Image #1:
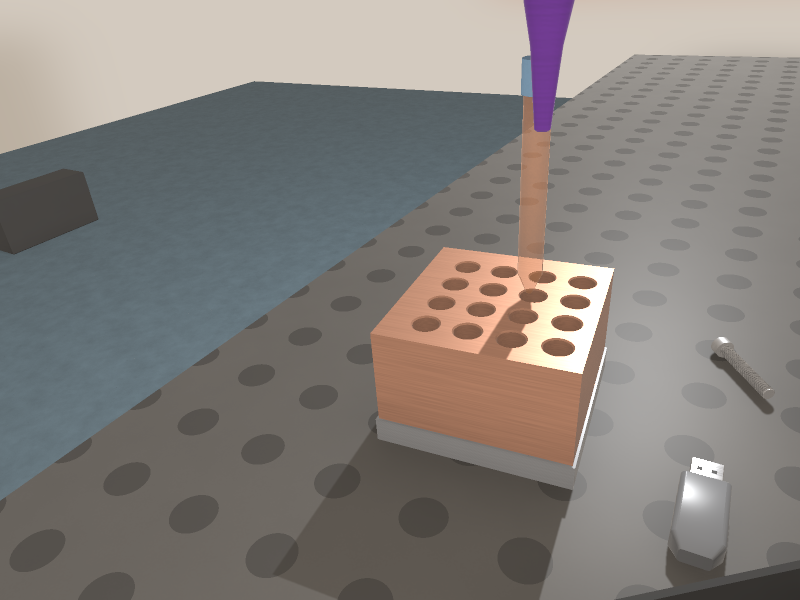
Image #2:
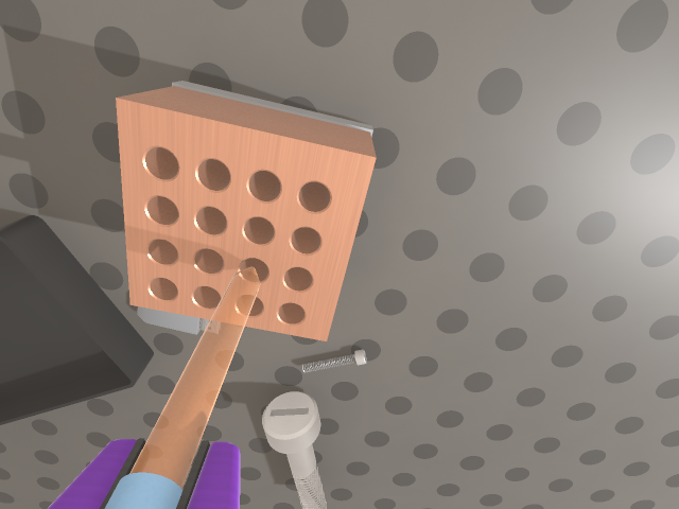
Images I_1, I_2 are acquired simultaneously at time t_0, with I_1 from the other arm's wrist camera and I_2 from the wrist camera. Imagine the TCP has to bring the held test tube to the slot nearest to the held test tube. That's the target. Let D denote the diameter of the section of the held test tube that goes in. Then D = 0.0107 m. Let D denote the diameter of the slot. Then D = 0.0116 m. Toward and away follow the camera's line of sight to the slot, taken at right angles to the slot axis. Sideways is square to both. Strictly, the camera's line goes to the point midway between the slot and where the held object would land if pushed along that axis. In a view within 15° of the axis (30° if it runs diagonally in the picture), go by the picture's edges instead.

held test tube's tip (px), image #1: (529, 291)
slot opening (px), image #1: (533, 295)
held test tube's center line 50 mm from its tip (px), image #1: (534, 183)
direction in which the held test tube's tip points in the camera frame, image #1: [0.06, 0.87, 0.49]
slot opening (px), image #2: (253, 271)
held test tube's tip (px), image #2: (252, 269)
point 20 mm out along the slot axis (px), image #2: (241, 300)
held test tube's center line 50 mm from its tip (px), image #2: (210, 361)
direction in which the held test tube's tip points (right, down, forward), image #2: [0.03, -0.48, 0.87]
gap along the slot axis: 1.8 mm
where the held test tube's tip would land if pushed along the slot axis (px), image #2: (253, 267)
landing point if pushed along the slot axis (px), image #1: (528, 295)
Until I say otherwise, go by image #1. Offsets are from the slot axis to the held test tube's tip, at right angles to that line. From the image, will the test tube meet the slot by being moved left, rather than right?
No
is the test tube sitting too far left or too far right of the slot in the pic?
too far left
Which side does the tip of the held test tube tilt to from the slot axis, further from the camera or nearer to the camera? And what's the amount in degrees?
0°
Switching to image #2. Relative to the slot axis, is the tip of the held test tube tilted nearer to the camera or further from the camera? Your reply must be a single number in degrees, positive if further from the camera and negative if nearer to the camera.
0
